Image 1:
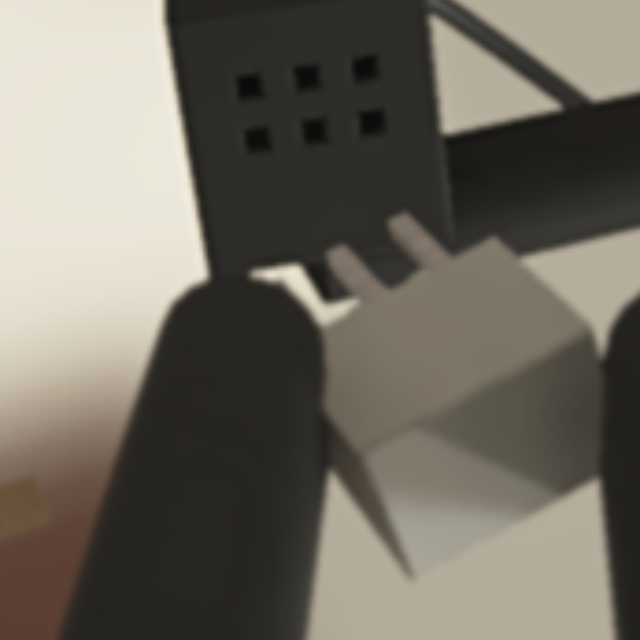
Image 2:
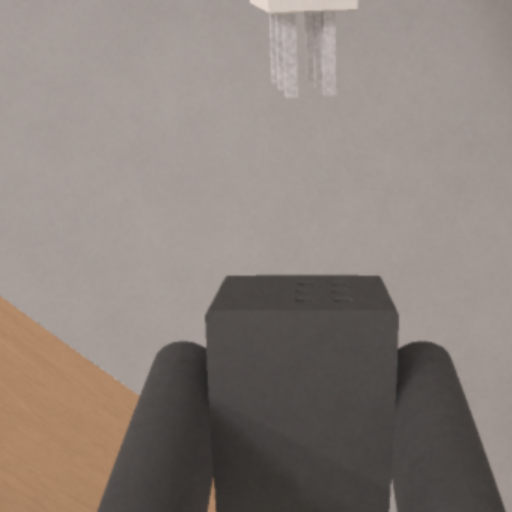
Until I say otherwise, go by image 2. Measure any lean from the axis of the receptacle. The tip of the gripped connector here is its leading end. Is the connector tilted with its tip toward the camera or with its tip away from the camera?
It's tilted 15° with its tip away from the camera.

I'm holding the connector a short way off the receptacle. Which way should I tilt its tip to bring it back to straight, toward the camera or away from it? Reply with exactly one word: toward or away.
toward

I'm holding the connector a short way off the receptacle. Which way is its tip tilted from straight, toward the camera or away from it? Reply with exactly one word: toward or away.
away

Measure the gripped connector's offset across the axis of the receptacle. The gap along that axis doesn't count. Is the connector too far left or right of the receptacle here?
left

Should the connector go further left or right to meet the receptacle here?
right
